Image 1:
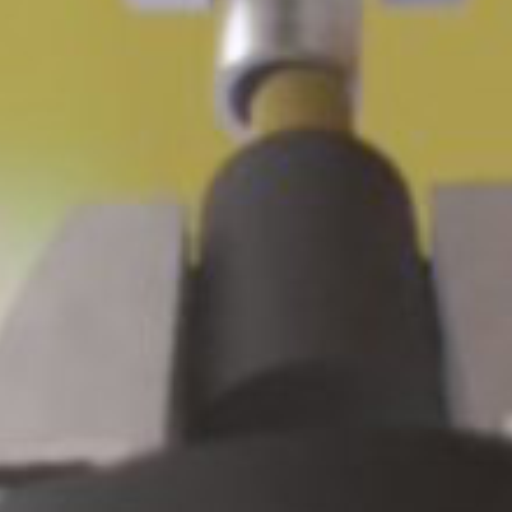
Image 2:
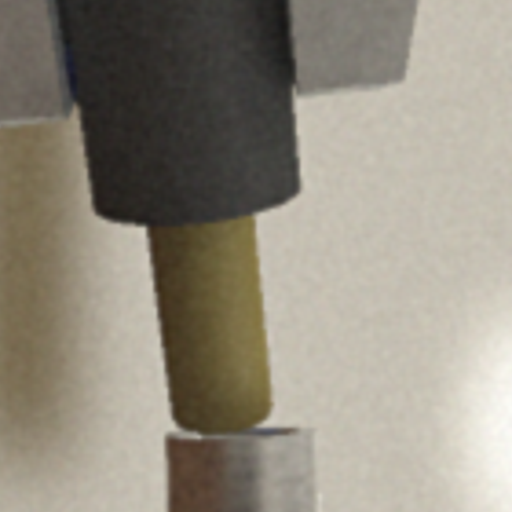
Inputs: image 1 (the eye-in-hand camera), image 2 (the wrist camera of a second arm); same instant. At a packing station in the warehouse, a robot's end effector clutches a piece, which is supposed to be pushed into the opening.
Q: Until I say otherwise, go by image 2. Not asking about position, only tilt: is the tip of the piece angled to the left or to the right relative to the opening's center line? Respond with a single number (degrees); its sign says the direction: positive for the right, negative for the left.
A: 4.6

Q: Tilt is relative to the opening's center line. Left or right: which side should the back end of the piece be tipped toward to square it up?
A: Right

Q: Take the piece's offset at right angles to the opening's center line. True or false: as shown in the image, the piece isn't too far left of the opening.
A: False

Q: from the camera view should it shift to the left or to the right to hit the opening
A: to the right

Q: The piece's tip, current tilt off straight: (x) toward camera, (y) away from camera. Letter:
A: y

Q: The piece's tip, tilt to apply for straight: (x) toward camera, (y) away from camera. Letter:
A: x

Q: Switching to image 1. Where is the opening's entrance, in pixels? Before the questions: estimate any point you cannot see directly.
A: [285, 100]

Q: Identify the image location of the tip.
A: [302, 112]

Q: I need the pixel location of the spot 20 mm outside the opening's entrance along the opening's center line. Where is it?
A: [271, 292]

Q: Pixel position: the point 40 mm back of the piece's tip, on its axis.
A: [315, 405]

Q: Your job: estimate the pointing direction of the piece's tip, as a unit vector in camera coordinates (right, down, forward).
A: [-0.05, -0.36, 0.93]

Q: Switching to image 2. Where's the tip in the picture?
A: [222, 414]

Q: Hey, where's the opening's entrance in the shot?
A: [241, 432]

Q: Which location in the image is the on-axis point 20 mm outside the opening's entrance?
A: [235, 186]

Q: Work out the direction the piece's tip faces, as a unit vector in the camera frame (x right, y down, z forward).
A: [0.09, 0.91, 0.40]

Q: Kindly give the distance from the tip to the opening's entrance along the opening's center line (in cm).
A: 0.15 cm

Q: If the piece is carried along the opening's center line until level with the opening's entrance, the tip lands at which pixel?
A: [223, 432]

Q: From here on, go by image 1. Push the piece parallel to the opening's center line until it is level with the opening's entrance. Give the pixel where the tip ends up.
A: [302, 99]

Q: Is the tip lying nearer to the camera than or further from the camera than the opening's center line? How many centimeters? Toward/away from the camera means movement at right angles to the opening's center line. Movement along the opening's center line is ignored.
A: nearer, 0.03 cm
